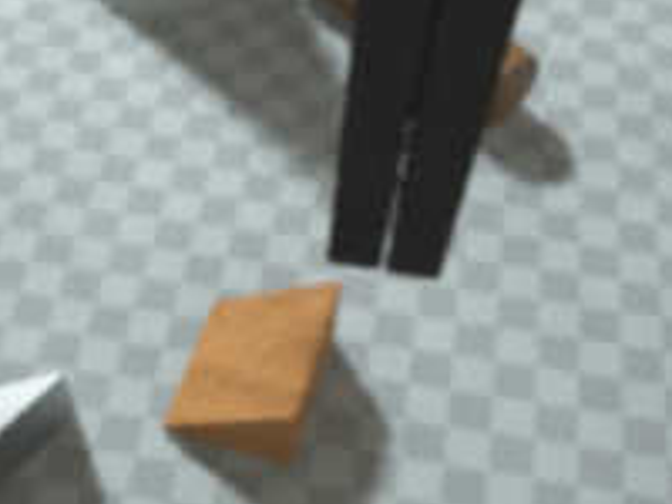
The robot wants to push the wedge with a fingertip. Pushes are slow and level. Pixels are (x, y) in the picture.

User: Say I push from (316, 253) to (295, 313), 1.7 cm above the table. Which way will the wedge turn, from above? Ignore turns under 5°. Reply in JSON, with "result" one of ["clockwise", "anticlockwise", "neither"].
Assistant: {"result": "neither"}
